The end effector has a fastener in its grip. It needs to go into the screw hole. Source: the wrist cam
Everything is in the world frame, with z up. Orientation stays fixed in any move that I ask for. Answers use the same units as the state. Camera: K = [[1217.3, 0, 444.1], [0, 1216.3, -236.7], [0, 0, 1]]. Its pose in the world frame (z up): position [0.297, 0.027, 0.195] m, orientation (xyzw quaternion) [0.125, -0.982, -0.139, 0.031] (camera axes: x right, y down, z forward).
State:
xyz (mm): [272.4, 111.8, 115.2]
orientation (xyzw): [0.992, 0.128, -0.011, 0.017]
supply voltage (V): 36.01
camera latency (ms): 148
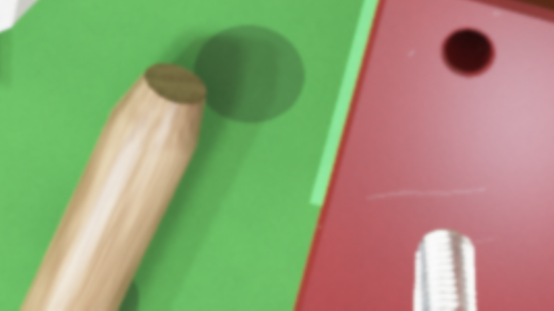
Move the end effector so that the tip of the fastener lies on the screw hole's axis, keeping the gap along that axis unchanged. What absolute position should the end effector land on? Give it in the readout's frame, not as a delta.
[272.5, 111.8, 115.2]
